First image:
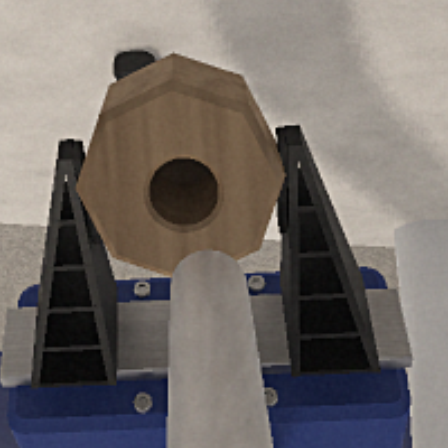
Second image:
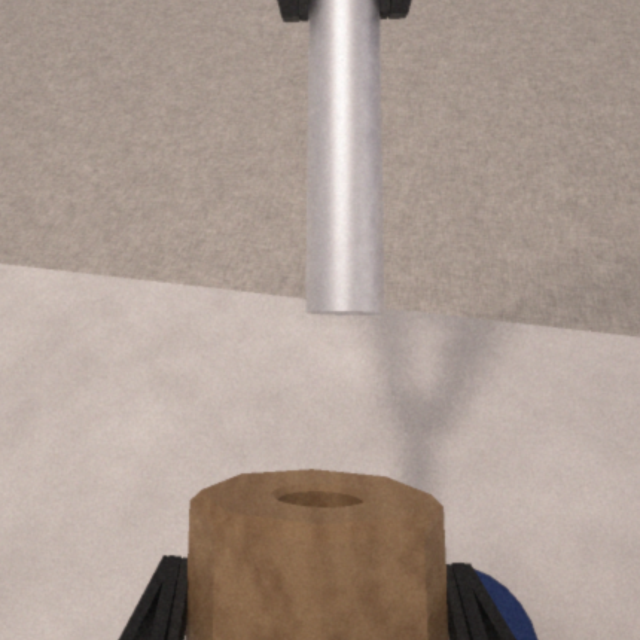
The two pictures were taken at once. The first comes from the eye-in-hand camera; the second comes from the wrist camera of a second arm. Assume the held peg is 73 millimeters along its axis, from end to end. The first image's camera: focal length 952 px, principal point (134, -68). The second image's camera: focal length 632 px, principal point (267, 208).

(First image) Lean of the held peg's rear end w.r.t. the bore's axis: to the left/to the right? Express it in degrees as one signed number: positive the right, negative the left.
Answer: 1
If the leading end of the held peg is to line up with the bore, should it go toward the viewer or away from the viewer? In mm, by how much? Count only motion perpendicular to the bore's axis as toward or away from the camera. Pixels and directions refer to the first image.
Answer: 5.4 mm toward
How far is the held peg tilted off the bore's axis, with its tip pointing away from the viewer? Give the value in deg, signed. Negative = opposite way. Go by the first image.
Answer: 1
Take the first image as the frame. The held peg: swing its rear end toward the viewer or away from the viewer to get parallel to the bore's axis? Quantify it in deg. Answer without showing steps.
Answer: 1 degree away
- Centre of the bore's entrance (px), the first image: (183, 193)
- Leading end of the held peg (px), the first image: (208, 287)
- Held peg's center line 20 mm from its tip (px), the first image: (212, 345)
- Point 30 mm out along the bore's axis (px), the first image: (182, 255)
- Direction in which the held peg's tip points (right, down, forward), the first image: [0.05, -0.08, 1.00]
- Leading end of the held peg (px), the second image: (344, 313)
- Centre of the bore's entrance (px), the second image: (320, 494)
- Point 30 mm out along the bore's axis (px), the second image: (319, 317)
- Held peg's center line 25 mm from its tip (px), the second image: (344, 173)
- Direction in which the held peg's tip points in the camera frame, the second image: [-0.02, 0.98, -0.22]
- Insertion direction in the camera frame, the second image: [-0.01, 0.98, -0.20]
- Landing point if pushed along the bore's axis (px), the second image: (347, 503)
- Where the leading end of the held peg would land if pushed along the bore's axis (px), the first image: (206, 219)
